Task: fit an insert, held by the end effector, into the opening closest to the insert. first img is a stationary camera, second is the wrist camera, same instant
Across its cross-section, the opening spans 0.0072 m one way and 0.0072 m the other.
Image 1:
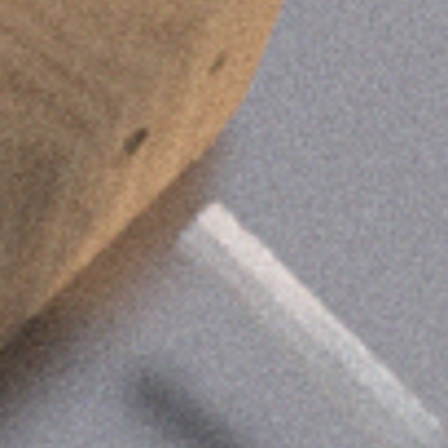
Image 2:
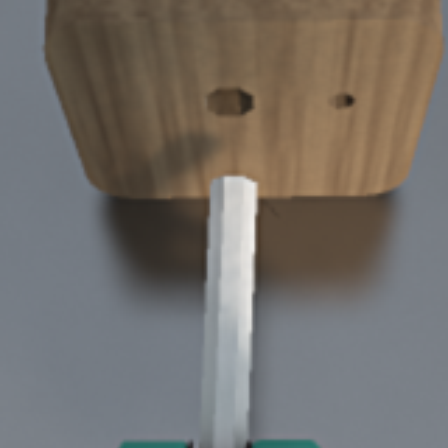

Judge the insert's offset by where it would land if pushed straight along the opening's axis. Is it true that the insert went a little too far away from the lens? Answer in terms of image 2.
Yes

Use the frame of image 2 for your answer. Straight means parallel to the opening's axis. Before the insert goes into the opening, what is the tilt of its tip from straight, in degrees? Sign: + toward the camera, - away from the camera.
+4°

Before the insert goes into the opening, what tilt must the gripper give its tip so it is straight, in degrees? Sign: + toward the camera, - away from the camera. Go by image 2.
-4°

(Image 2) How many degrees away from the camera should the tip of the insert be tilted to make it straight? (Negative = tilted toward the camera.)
4°

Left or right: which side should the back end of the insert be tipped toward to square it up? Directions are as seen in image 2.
Right

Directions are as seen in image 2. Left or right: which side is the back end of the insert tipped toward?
Left
